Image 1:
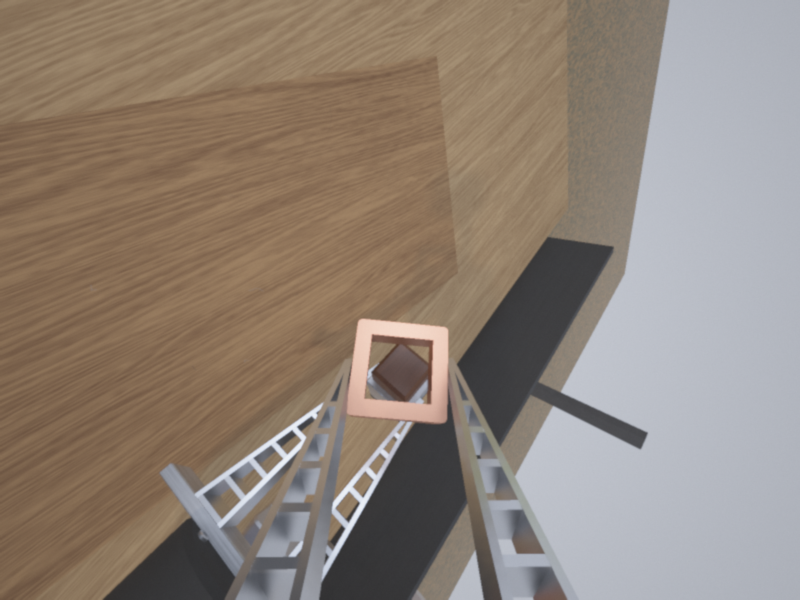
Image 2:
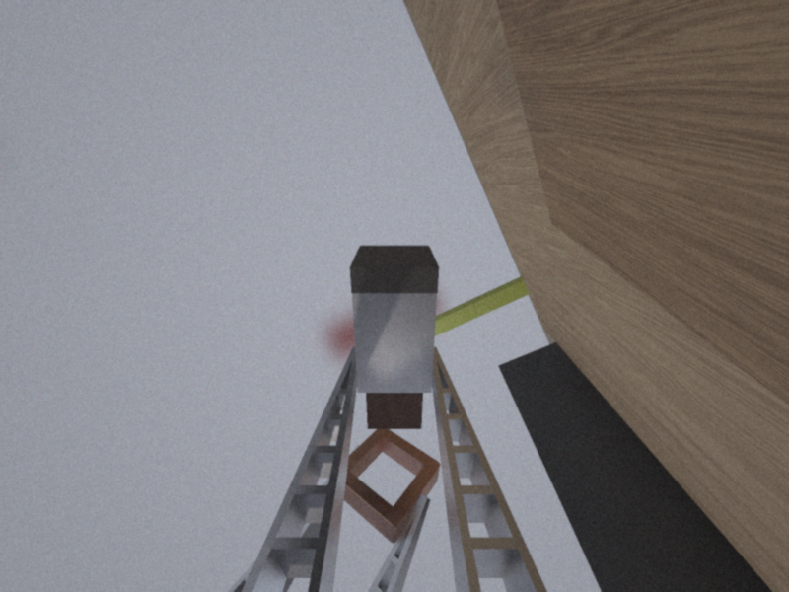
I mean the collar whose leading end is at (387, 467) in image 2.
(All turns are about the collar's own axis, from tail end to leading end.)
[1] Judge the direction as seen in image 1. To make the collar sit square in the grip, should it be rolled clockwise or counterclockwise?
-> Counterclockwise
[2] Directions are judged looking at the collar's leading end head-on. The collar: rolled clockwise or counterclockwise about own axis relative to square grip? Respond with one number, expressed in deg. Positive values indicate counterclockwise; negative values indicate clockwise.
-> +5
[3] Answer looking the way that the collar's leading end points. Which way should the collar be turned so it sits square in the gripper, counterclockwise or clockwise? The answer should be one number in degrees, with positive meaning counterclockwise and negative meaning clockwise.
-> +5
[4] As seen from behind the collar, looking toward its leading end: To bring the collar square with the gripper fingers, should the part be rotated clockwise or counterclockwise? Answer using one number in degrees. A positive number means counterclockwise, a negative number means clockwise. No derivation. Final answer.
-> +5
